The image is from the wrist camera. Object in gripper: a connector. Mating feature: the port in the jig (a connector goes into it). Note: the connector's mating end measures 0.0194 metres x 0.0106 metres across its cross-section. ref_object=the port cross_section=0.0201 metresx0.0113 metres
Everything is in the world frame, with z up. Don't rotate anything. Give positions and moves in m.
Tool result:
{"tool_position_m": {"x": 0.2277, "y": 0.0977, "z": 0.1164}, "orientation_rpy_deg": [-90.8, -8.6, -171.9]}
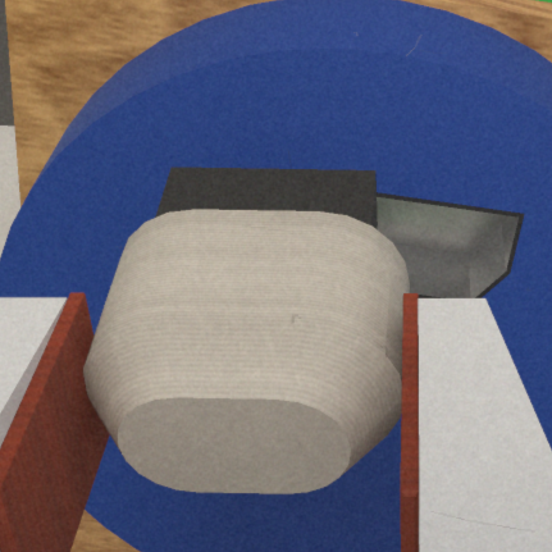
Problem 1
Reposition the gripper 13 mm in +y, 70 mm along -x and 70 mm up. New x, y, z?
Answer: {"x": 0.1577, "y": 0.1107, "z": 0.1864}
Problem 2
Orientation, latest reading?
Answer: [-90.8, -8.6, -171.9]
